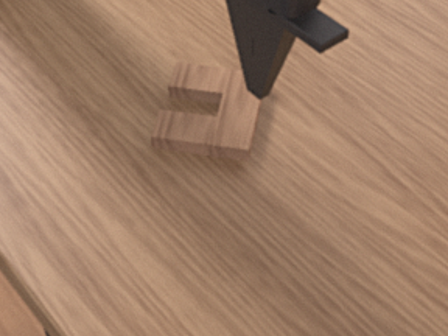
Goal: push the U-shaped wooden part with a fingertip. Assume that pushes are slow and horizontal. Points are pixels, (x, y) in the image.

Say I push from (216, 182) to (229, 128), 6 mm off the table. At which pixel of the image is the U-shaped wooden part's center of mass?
(215, 109)

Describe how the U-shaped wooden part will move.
It slides, and turns counterclockwise by about 10° (seen from above).
